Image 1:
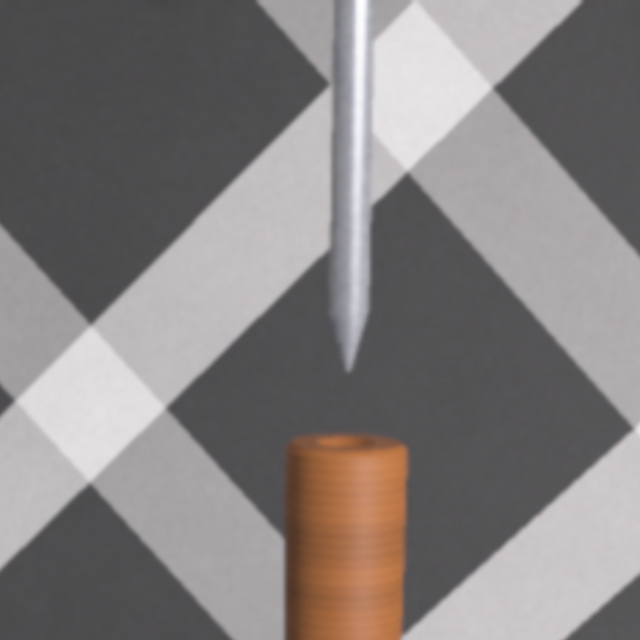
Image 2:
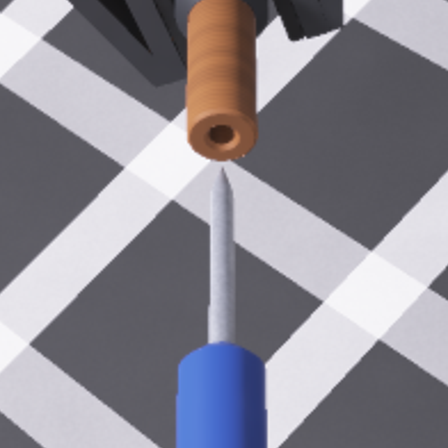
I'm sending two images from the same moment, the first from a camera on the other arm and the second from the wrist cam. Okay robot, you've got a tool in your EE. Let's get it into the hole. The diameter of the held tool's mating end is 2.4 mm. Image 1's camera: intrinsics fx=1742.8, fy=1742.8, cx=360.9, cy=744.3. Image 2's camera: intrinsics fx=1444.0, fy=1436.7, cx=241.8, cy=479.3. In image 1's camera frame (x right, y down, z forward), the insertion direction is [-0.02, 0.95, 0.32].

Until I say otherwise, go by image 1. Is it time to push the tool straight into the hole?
Yes. It's lined up and straight, so guide it straight in.

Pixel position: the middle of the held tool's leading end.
(347, 370)

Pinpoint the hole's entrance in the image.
(346, 442)

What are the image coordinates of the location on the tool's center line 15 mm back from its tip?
(352, 114)

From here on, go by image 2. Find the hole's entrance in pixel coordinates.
(221, 138)

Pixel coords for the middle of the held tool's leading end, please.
(221, 168)

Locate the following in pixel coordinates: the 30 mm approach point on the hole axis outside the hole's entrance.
(222, 361)

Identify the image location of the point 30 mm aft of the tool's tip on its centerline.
(222, 398)

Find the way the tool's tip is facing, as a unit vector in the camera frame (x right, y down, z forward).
[-0.01, -0.84, 0.54]

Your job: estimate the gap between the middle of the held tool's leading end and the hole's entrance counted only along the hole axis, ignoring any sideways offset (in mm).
4.5 mm

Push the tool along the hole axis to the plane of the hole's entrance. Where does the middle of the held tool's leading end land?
(221, 138)

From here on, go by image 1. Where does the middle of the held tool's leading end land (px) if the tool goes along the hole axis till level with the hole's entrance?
(346, 442)
